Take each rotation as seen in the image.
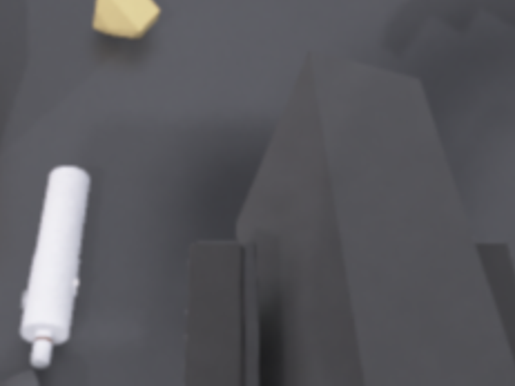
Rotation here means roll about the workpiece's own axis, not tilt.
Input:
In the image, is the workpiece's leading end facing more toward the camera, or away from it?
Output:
Away
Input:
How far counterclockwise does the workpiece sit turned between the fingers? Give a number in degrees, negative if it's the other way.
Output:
-18
